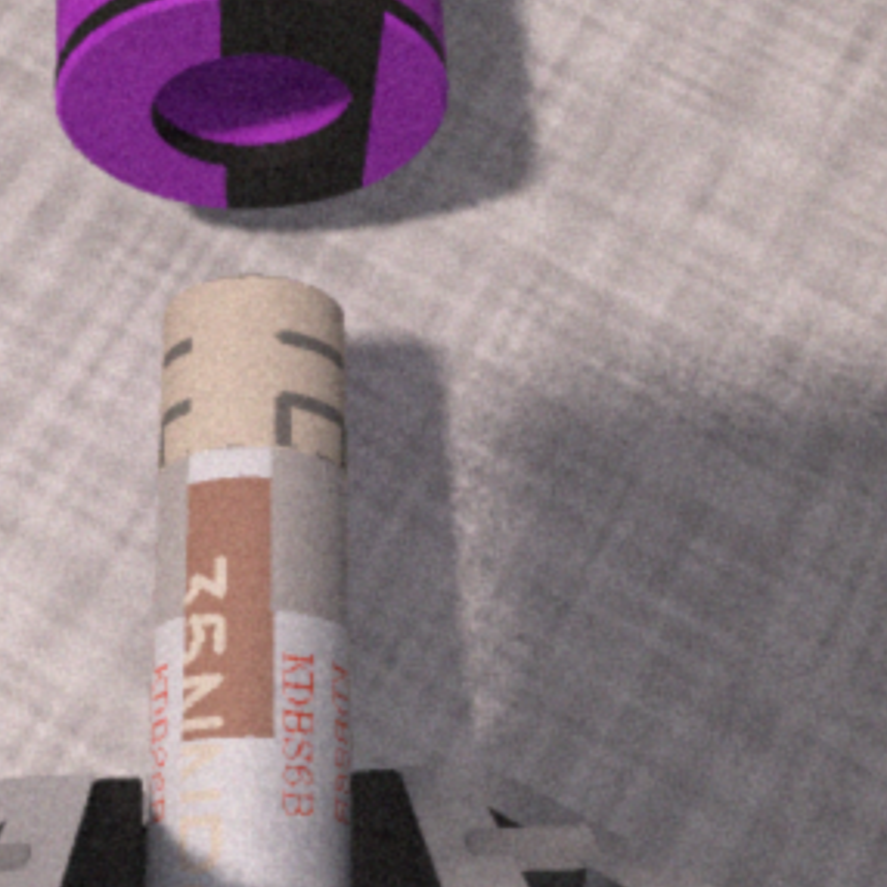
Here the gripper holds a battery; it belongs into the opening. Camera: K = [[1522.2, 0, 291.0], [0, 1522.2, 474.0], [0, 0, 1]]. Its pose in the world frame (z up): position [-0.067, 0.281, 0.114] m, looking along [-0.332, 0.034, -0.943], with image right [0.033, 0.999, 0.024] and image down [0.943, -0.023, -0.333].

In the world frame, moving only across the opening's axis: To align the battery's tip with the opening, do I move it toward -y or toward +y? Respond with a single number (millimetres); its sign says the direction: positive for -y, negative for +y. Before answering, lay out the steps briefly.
Move to the right ≈ 0.2 mm, along [0.00, 1.00, 0.01]
Move away from the viewer ≈ -1.5 mm, along [0.00, 0.01, -1.00]
y: 0.2 × 1.0 + -1.5 × 0.01 = 0.2 mm
Answer: -0.2
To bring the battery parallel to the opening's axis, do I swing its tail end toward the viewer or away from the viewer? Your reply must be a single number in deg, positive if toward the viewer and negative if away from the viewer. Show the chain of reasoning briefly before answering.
If it were straight, the battery would be seen about 65° from end-on
It's seen about 63° from end-on
Its tail end leans 65 - 63 = 2° toward the viewer, so its tip points away from the viewer
Answer: -2
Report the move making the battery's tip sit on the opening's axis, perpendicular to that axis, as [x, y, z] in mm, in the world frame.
[0.0, 0.2, 1.5]
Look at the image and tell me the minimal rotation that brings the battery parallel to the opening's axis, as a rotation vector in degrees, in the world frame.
[0, 2, 2]
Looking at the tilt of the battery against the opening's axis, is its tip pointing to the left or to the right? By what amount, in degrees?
Right, 2°
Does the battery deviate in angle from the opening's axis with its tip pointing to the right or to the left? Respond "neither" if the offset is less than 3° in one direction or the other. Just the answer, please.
neither
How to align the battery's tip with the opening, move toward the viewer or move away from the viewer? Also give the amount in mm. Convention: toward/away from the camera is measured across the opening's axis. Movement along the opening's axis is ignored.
Toward, 1.5 mm
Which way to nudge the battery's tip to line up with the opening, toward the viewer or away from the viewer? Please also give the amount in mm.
Toward, 1.5 mm
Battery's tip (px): (254, 314)
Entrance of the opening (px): (252, 115)
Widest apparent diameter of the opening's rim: 204 px
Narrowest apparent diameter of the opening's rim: 113 px
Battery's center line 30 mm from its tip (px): (249, 842)
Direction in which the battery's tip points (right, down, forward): [0.00, -0.93, 0.37]
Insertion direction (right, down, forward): [-0.03, -0.94, 0.33]
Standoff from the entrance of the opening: 12.4 mm
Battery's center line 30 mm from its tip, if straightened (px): (268, 844)
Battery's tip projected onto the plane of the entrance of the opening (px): (249, 129)
